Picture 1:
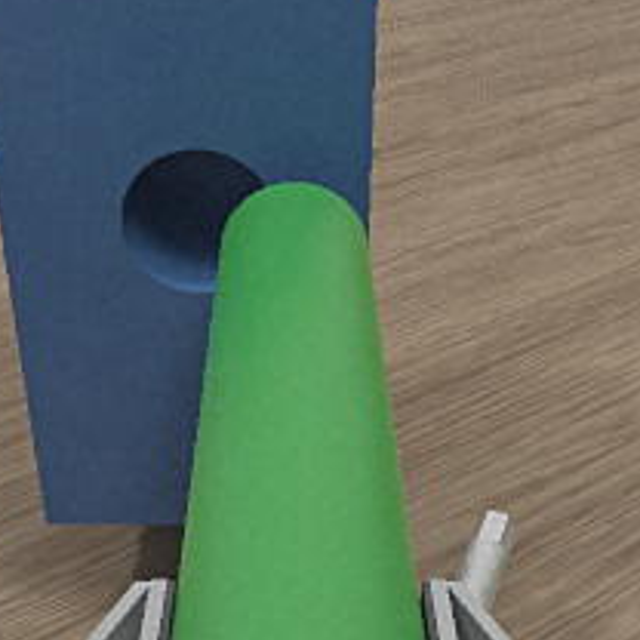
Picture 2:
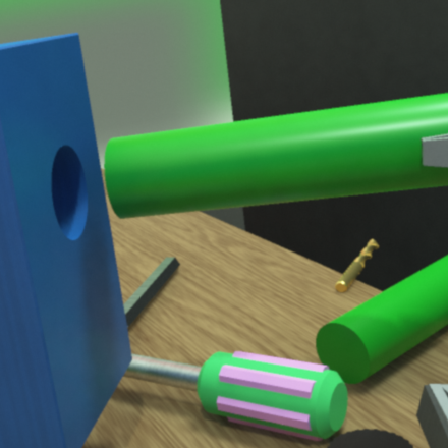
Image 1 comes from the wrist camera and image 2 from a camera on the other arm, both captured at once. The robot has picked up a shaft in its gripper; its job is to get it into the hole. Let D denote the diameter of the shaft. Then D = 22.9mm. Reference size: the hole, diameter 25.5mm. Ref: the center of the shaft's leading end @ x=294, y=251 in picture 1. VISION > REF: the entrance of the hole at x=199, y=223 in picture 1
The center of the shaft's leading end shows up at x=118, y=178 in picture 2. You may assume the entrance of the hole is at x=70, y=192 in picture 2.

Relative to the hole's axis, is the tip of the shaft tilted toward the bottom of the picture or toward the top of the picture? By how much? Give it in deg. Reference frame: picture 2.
down, 2°
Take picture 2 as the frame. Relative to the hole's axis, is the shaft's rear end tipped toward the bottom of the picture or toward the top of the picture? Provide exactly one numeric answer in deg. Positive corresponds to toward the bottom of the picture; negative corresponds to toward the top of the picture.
-2
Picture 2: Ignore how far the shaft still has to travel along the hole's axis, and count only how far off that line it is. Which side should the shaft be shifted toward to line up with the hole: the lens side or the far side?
the lens side
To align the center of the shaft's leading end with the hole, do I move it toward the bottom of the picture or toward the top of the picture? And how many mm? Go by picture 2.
down, 2.7 mm
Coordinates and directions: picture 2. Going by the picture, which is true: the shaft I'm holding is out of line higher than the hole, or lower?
higher
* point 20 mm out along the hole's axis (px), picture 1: x=189, y=281
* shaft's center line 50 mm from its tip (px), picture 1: x=296, y=430
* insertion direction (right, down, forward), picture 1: [0.00, -0.54, 0.84]
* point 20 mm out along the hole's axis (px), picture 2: x=142, y=186
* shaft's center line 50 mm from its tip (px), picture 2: x=296, y=157
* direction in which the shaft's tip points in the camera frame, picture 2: [-0.96, 0.09, 0.28]
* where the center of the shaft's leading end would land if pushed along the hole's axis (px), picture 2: x=89, y=181
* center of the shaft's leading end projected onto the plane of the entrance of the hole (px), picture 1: x=294, y=227
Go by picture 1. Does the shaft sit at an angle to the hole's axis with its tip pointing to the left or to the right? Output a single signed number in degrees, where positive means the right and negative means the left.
0
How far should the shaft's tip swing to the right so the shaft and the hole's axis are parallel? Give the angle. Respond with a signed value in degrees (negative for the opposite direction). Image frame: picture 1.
0
